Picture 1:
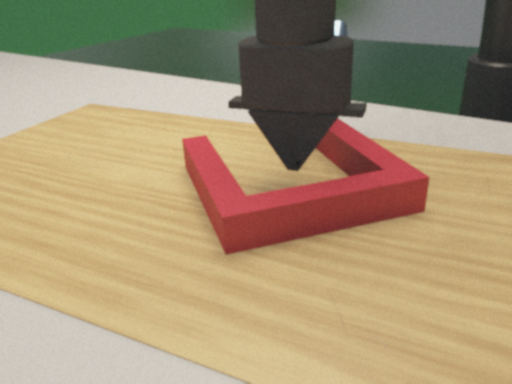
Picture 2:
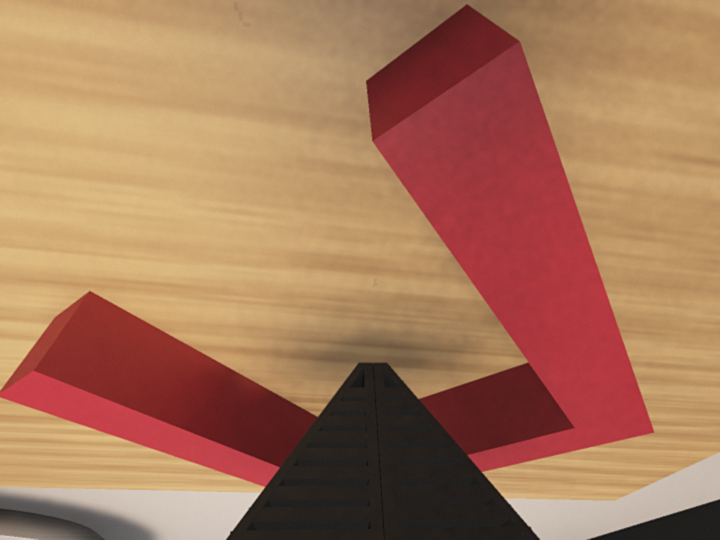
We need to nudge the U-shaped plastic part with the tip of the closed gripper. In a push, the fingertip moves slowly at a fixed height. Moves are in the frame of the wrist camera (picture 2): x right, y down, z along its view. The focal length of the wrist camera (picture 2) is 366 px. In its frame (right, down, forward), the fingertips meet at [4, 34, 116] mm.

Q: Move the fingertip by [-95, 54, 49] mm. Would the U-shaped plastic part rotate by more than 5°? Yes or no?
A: Yes

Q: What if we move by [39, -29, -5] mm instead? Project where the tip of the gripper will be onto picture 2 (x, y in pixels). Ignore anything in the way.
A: [500, 285]
